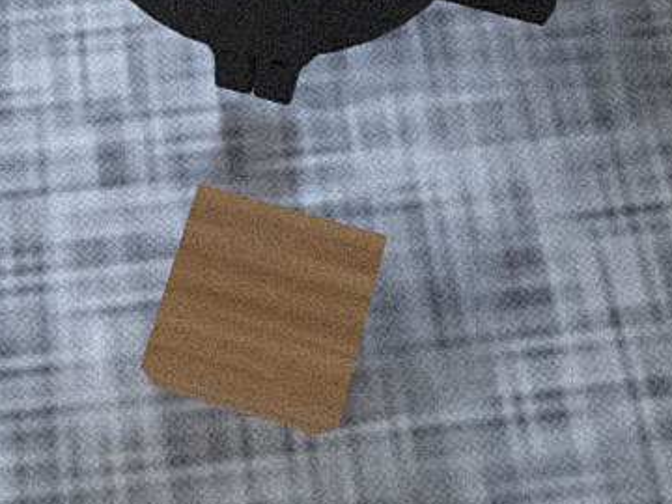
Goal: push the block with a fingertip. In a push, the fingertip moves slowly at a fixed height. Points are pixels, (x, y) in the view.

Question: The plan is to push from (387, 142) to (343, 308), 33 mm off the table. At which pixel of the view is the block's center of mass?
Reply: (261, 318)

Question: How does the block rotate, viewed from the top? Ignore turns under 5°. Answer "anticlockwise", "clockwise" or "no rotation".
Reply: clockwise
